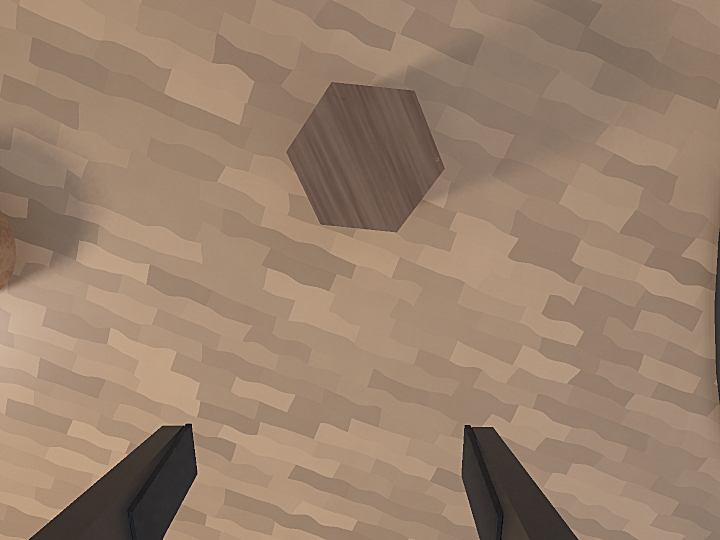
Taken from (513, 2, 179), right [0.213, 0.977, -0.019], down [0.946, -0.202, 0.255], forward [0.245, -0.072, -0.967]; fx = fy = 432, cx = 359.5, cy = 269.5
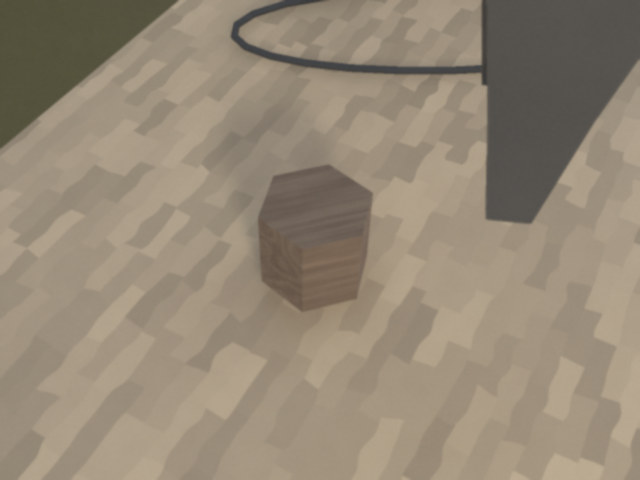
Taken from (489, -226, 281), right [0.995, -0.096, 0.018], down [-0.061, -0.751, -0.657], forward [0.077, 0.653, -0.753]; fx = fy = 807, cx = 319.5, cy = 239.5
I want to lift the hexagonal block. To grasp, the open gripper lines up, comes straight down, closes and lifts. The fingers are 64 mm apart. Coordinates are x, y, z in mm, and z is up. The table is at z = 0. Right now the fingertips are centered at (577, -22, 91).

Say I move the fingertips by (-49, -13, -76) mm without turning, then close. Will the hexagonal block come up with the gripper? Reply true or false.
false
